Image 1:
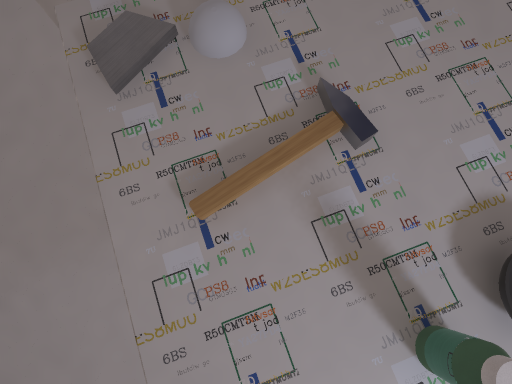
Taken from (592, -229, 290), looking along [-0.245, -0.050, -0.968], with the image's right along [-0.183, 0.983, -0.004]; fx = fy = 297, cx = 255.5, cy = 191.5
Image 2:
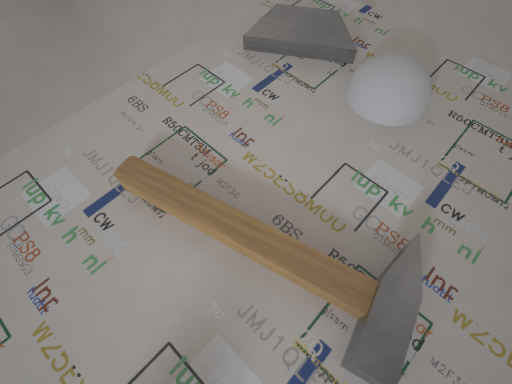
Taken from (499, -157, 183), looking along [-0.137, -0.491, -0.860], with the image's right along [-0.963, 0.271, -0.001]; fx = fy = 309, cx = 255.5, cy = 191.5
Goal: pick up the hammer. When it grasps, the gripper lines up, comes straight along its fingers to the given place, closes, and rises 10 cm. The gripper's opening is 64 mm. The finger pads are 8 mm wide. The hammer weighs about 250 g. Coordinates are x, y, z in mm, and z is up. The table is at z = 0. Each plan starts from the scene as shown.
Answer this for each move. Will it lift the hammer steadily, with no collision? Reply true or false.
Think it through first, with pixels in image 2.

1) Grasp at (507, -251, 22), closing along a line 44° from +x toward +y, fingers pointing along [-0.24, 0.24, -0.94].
Open fingertips: (164, 246) and (228, 164)
Their height above the table: 22 mm
Way in: clear.
Between the pads: nothing. They close 5 mm short of it.
Answer: false

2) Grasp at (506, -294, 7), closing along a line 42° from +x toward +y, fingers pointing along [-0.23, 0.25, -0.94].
Open fingertips: (162, 194) and (219, 131)
Their height above the table: 7 mm
Way in: a finger hits the hammer at (150, 183).
Answer: false
